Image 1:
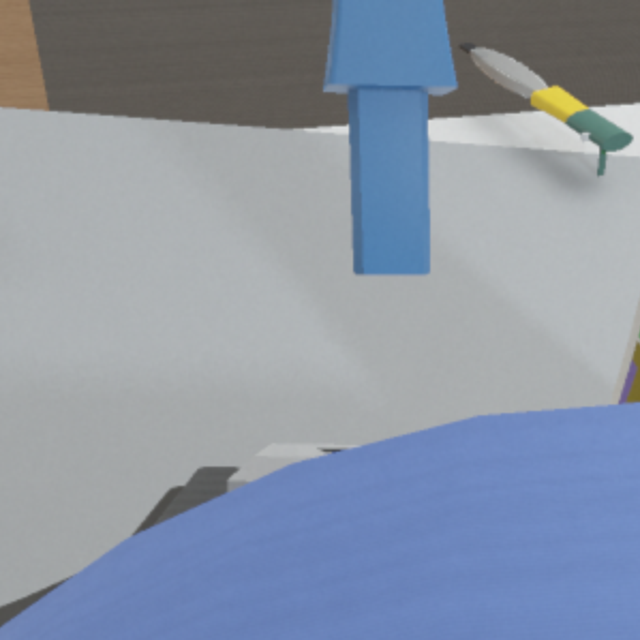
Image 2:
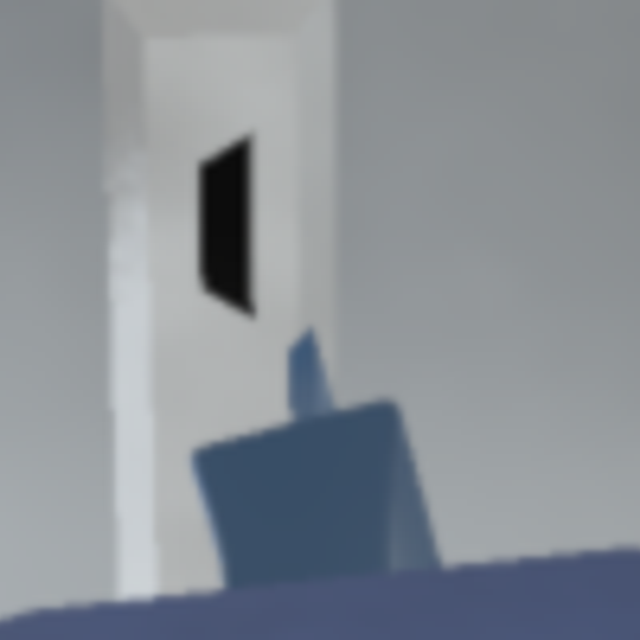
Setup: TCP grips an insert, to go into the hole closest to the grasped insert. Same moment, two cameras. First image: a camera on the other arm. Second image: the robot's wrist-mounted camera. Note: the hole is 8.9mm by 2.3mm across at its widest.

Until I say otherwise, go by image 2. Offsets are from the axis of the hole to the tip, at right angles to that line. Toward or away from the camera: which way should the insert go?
Toward the camera
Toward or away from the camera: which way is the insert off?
Away from the camera
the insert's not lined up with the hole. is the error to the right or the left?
to the right
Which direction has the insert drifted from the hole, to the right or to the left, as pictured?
It has drifted to the right.
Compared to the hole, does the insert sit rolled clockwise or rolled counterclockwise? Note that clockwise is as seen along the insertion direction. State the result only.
counterclockwise
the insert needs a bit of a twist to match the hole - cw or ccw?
cw
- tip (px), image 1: x=393, y=274
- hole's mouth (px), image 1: x=362, y=451
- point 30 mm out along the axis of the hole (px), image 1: x=354, y=115
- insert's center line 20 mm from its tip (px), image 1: x=387, y=46
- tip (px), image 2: x=317, y=400
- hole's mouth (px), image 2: x=226, y=227
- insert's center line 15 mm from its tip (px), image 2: x=324, y=532
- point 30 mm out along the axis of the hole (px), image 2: x=238, y=467
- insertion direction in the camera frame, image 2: [-0.01, -0.53, 0.85]
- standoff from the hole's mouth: 16 mm
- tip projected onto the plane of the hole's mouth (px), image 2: x=306, y=277
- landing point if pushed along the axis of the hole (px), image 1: x=395, y=445
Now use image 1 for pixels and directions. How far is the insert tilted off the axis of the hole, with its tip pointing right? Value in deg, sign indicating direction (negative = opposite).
0.4
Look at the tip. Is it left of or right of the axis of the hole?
right
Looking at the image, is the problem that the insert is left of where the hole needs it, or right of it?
It's right of it.
